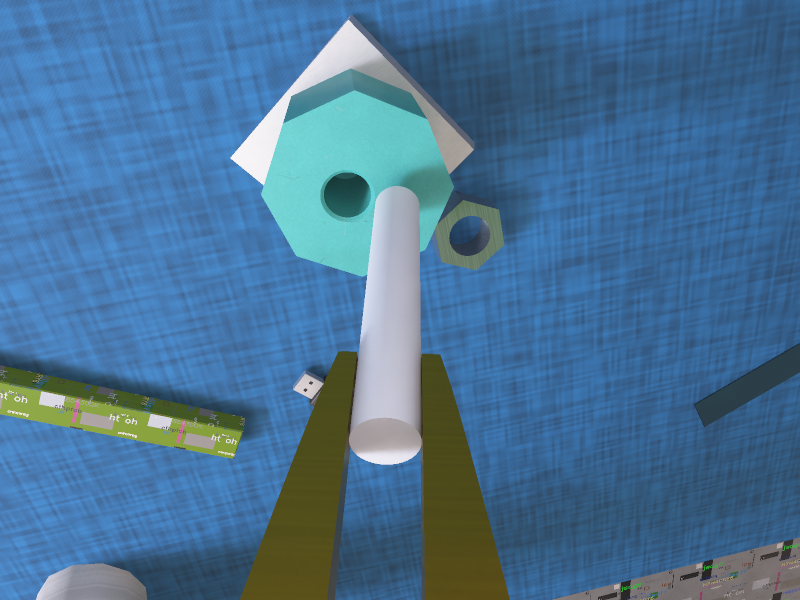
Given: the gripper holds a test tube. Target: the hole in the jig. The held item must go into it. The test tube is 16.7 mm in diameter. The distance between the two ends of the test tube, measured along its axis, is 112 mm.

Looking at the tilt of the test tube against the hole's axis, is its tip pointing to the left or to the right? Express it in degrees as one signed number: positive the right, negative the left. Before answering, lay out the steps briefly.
Tip at (397, 204)
50 mm back along its center line: (393, 283)
If it were straight, that would be at (413, 262)
The difference has a component of 22.7 px to the left
At about 3.26 px/mm, that's 22.7 / 3.26 = 7.0 mm
Its rear end leans asin(7.0 / 50) = 8° that way, so its tip points to the right
So: 8

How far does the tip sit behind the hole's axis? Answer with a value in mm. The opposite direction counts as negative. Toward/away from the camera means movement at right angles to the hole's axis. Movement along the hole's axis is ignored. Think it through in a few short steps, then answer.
Tip at (397, 204), hole at (347, 196)
Gap along the axis ≈ 8.7 mm
Pushed straight in, it lands at (395, 197)
Its miss has a component of 8.7 px away from the viewer
Scale that way ≈ 2.47 px/mm
Offset = 8.7 / 2.47 = 3.5 mm
So: 3.5

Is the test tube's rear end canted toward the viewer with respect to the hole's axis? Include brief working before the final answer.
If it were straight, the test tube would be seen about 21° from end-on
It's seen about 29° from end-on
Its rear end leans 29 - 21 = 8° away from the viewer, so its tip points toward the viewer
So: No
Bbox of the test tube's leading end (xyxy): [377, 187, 417, 222]
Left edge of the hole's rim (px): (324, 200)
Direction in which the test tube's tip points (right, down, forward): [0.02, -0.61, 0.79]
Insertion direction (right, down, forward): [-0.10, -0.49, 0.87]
